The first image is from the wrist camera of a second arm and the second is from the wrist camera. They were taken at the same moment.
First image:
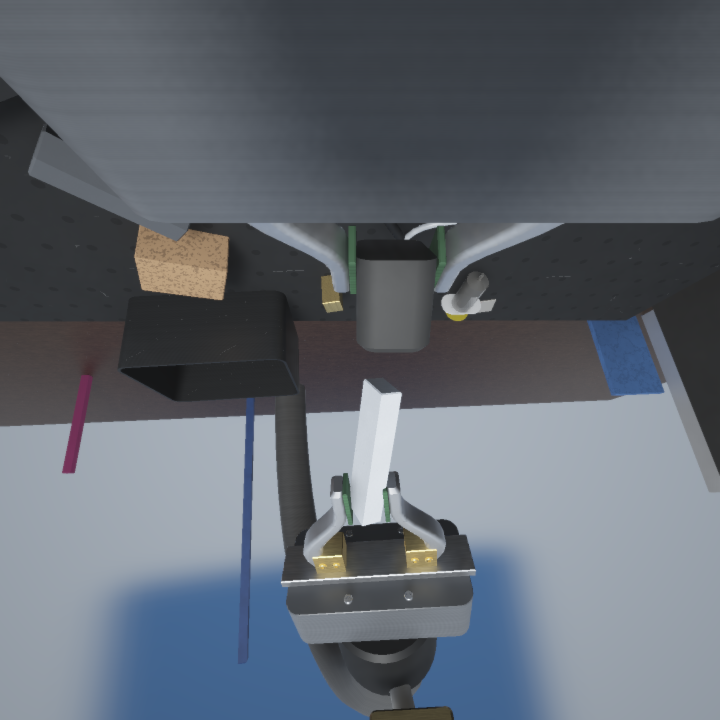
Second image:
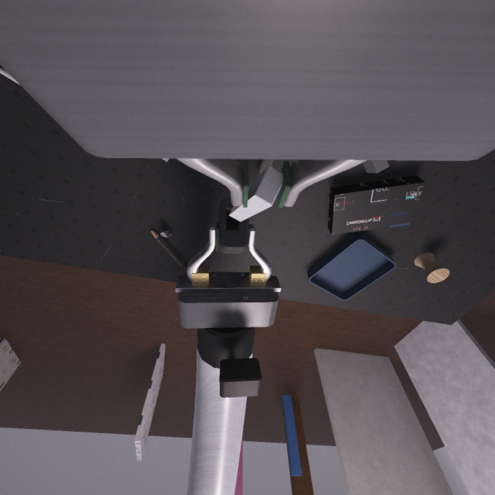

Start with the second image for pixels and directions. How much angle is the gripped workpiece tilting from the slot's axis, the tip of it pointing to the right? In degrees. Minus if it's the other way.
-7
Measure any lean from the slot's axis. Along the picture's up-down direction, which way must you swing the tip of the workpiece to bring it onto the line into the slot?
Downward
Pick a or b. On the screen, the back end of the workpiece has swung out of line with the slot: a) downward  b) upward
a
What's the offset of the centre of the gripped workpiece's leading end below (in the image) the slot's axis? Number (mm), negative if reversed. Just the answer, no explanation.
-2
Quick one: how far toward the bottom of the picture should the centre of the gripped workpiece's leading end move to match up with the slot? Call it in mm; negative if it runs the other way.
2
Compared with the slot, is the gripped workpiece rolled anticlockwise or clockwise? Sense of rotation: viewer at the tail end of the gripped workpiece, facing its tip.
clockwise
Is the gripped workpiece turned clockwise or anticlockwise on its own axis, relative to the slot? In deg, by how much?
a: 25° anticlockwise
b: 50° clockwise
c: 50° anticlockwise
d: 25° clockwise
d
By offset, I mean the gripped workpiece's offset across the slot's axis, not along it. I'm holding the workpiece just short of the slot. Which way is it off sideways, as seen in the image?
Right.
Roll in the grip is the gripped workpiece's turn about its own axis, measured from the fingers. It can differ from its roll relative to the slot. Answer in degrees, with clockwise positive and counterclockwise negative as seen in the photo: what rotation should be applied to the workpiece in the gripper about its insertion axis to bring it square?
-27°
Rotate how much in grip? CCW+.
+27°
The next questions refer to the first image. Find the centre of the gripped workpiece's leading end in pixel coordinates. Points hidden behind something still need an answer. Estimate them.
[382, 385]
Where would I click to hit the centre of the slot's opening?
[392, 327]
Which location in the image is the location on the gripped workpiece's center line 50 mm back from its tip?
[368, 477]
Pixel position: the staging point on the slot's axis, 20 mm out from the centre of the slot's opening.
[390, 370]
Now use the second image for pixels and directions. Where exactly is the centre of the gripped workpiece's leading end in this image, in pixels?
[239, 208]
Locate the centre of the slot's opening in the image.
[232, 219]
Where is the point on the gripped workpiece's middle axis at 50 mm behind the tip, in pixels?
[258, 194]
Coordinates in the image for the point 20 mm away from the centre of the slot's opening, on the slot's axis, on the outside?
[234, 213]
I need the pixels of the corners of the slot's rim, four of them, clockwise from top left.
[226, 209], [238, 209], [238, 229], [226, 229]
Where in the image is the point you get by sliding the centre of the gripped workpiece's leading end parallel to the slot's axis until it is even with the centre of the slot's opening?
[236, 217]
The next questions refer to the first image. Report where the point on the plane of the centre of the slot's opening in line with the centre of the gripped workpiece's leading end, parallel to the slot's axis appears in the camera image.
[384, 326]
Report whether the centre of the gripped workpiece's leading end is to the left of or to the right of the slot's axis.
left
